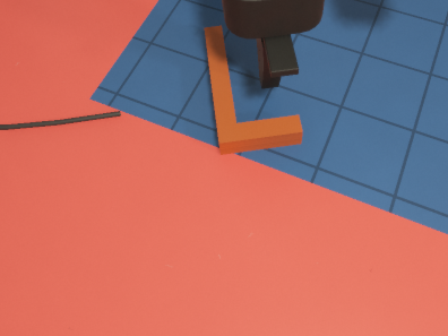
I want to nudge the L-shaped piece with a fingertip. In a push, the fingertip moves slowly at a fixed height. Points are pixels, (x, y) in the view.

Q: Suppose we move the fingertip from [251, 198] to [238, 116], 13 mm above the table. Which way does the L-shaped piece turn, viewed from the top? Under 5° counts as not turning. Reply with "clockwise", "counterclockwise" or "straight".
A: straight
